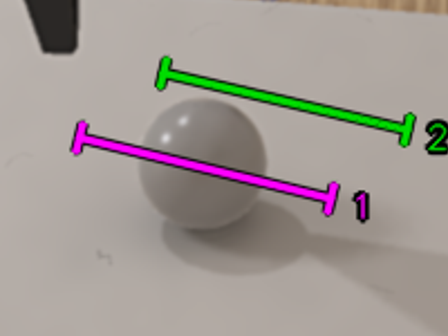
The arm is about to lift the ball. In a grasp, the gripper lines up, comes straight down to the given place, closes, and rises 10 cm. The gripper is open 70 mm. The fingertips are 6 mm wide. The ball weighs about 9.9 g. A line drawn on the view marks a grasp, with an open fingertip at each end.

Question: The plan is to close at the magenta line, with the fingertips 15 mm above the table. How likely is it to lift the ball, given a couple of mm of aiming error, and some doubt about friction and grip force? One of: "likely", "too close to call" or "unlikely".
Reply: likely
